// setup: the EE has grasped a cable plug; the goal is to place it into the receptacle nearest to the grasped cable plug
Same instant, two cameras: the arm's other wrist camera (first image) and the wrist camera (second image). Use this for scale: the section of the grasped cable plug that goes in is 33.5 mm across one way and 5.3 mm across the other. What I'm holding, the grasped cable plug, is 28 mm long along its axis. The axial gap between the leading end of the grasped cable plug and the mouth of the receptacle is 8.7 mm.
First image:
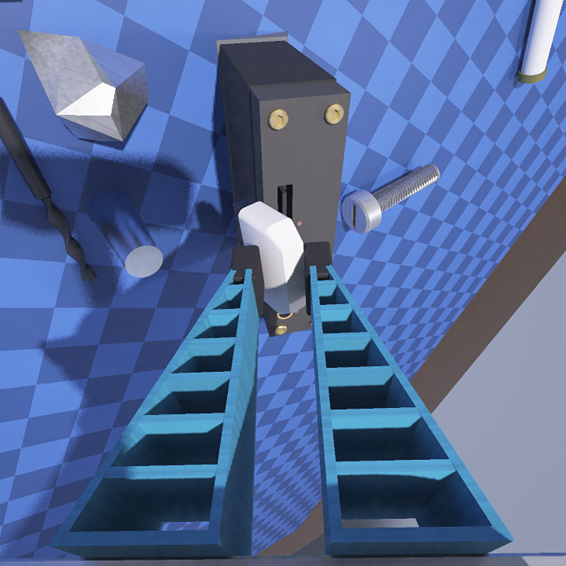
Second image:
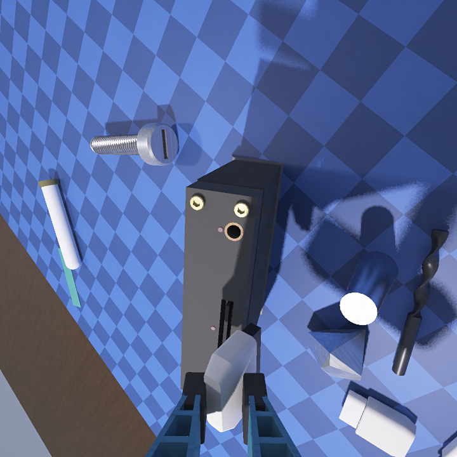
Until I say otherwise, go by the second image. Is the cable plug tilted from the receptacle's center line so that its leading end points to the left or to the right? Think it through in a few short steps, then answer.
Leading end at (255, 355)
20 mm back along its center line: (227, 388)
If it were straight, that would be at (245, 393)
The difference has a component of 19.0 px to the left
At about 2.71 px/mm, that's 19.0 / 2.71 = 7.0 mm
Its back end leans asin(7.0 / 20) = 20° that way, so its leading end points to the right
So: right
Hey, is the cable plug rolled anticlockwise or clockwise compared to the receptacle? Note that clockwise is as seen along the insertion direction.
anticlockwise
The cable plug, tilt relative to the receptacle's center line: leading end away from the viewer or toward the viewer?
toward
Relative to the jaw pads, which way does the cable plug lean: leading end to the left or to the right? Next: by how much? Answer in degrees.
right, 37°
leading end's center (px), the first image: (247, 242)
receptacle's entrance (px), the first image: (285, 225)
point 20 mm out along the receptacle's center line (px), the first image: (300, 256)
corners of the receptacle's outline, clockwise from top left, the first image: (277, 186), (292, 184), (291, 258), (278, 260)
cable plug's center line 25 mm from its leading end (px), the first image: (289, 274)
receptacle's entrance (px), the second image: (224, 330)
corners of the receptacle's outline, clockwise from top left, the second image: (221, 299), (233, 301), (227, 360), (216, 357)
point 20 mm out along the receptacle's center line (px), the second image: (211, 362)
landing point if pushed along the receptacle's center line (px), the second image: (258, 341)
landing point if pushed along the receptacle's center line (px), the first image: (243, 229)
